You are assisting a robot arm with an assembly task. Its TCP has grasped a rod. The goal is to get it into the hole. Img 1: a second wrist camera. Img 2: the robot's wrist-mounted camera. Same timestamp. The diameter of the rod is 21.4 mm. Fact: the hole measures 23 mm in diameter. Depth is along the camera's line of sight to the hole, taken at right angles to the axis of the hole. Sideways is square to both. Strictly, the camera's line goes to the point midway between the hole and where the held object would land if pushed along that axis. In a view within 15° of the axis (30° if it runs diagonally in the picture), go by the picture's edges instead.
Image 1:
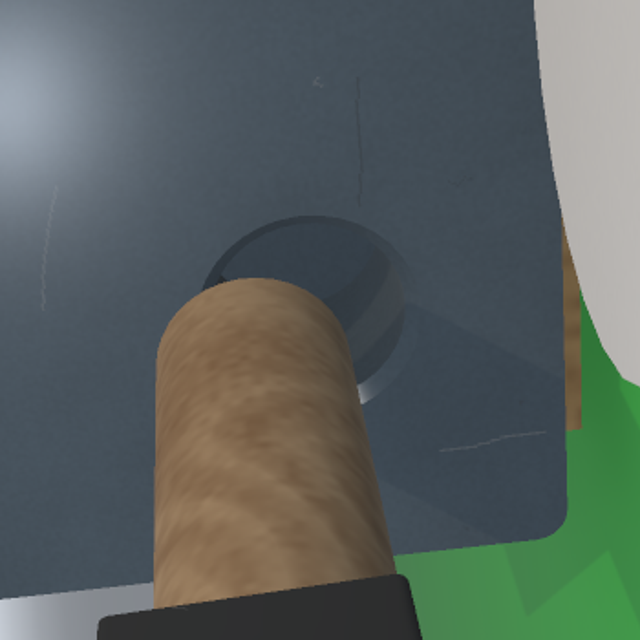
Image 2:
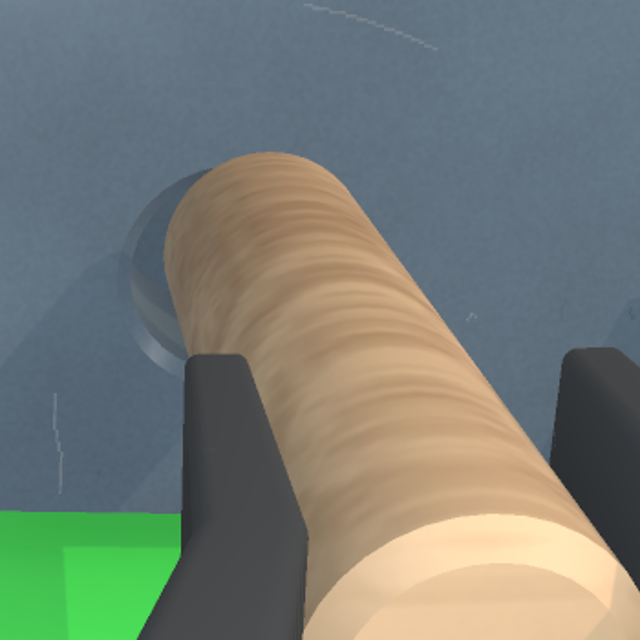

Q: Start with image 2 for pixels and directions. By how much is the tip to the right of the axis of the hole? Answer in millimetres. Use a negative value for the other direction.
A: 4
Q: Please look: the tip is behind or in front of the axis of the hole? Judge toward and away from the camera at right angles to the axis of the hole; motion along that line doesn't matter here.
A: In front
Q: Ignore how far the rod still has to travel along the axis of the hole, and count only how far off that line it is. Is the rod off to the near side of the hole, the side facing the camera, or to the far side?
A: near
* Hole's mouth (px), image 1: [308, 320]
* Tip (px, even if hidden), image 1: [252, 358]
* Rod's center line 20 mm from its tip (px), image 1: [261, 448]
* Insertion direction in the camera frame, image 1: [0.00, -0.49, 0.87]
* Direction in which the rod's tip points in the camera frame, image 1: [0.00, -0.49, 0.87]
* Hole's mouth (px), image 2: [232, 280]
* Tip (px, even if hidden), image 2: [262, 248]
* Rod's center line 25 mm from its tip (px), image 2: [300, 325]
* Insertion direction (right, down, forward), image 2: [-0.09, -0.43, 0.90]
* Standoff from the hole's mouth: 11 mm
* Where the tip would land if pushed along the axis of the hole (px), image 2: [249, 220]
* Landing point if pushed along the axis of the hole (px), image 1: [248, 316]
